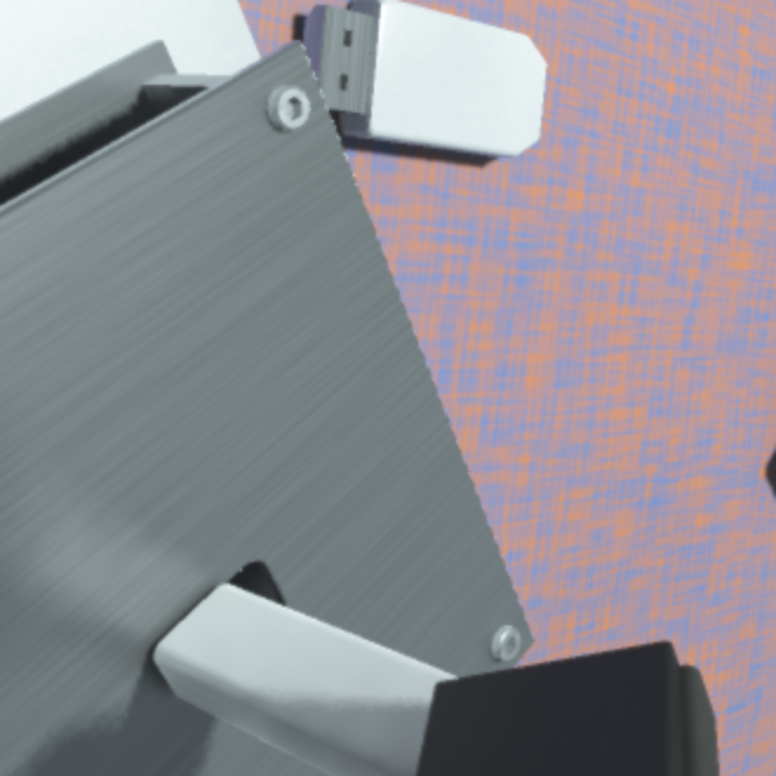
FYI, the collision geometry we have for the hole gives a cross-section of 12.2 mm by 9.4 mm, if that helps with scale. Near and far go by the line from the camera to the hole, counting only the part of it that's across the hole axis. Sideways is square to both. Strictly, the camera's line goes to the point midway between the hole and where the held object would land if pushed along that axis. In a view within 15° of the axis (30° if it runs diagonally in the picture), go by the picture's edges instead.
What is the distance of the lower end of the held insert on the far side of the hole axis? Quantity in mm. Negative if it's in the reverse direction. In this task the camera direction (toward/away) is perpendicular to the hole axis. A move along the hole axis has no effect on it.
-4
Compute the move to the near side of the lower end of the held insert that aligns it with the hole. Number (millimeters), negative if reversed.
-4
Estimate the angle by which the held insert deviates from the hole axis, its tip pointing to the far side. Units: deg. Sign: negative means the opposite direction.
0
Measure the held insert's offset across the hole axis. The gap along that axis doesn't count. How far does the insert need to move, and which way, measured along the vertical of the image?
3 mm toward the top
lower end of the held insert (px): (205, 640)
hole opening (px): (235, 622)
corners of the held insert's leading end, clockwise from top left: (148, 652), (227, 577), (256, 629), (181, 704)
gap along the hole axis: 1 mm
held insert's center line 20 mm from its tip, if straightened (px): (332, 698)
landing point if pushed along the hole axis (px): (199, 637)
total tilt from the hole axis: 0°
